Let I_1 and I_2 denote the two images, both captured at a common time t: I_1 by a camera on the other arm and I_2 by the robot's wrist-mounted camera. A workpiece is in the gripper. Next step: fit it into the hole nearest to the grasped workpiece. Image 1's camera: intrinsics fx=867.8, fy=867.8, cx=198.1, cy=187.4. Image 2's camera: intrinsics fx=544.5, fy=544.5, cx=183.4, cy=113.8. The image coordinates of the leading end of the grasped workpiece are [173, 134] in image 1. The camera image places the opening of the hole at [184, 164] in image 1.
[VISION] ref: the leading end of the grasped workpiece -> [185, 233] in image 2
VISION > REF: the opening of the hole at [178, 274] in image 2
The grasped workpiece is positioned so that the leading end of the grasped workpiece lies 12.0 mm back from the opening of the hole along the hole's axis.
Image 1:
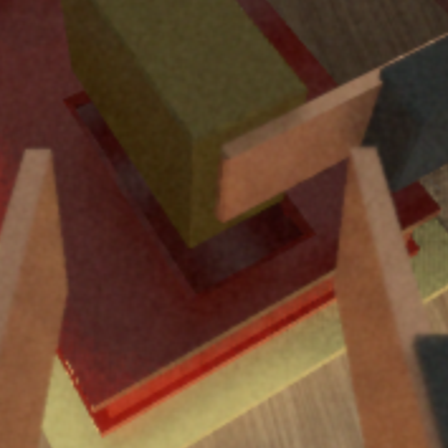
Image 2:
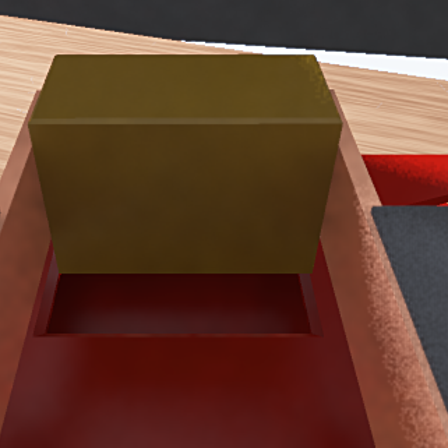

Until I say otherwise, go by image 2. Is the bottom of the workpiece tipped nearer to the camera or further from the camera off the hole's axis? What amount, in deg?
Further, 0.3°
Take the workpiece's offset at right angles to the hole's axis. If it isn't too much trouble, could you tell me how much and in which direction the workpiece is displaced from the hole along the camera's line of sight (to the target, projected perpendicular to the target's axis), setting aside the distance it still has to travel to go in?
2 mm away from the camera
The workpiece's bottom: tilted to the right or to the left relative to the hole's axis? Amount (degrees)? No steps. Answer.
Right, 0.2°
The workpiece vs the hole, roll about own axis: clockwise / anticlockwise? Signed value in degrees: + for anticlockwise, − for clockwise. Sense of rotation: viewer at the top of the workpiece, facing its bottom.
0.0
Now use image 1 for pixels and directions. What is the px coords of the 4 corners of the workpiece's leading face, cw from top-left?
[76, 73], [158, 37], [278, 199], [190, 246]
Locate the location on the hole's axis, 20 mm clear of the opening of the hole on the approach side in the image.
[184, 114]
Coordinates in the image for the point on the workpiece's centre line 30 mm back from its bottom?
[173, 46]
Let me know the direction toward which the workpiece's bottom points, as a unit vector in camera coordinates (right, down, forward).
[-0.02, 0.50, 0.86]
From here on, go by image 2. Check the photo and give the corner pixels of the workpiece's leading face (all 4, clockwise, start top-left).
[79, 199], [291, 199], [307, 272], [63, 273]
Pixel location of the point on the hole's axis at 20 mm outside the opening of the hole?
[178, 214]
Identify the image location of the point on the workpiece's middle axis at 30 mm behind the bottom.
[185, 126]
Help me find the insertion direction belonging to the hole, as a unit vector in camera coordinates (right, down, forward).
[0.00, 0.82, 0.58]
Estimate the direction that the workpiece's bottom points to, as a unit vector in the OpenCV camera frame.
[0.00, 0.81, 0.58]
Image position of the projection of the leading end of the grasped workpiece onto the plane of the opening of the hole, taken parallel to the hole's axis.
[185, 268]
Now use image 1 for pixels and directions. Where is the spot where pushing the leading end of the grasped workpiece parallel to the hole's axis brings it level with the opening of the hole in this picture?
[173, 162]
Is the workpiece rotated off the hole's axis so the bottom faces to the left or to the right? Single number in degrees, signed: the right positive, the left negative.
-0.4
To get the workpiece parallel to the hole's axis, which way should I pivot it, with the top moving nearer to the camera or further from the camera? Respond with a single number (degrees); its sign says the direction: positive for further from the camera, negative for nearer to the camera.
0.0
